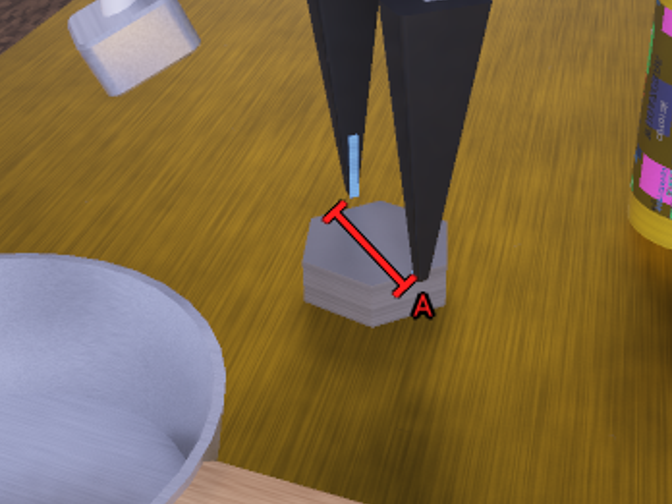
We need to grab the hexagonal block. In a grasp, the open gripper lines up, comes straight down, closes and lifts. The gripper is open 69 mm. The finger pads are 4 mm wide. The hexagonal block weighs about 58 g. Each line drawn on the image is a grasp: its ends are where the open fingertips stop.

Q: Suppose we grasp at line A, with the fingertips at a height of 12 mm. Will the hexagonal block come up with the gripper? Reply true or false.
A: false
